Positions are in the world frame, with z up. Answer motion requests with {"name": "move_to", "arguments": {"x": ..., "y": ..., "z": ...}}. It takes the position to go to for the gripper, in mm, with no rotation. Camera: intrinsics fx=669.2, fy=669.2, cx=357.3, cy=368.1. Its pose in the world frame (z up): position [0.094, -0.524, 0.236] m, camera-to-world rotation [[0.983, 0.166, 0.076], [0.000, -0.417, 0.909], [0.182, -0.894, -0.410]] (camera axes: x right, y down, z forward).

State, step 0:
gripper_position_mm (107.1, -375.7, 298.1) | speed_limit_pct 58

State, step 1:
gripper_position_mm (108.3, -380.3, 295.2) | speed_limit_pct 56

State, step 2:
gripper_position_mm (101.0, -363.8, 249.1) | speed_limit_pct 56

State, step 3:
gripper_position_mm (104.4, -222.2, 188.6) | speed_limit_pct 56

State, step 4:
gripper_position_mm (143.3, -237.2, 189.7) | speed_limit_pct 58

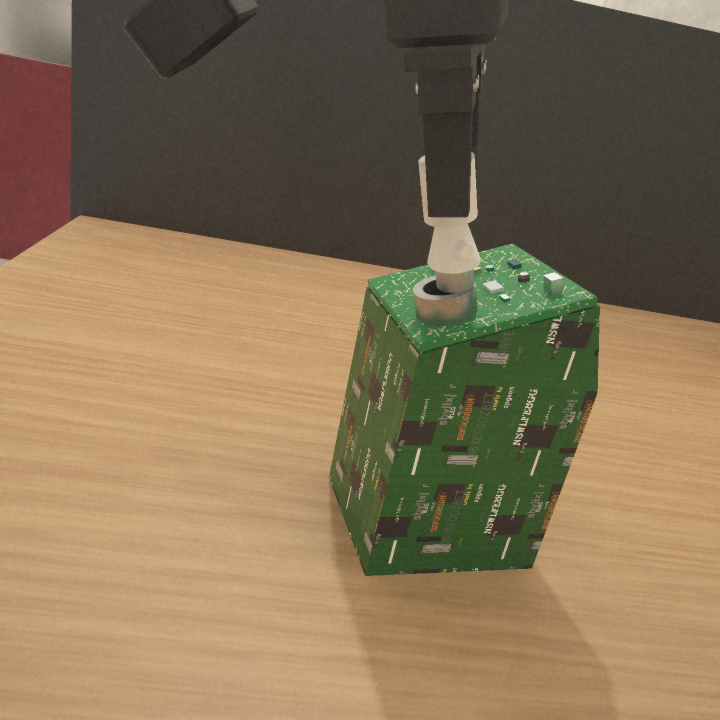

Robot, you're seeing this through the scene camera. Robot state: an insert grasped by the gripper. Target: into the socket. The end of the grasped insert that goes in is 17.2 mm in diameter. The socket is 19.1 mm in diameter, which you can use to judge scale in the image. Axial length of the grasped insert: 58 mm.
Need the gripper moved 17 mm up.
{"name": "move_to", "arguments": {"x": 143.3, "y": -237.2, "z": 206.7}}
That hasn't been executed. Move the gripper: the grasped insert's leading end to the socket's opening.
{"name": "move_to", "arguments": {"x": 138.6, "y": -235.7, "z": 187.4}}
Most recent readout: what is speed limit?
58%
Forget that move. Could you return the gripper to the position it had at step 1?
{"name": "move_to", "arguments": {"x": 108.3, "y": -380.3, "z": 295.2}}
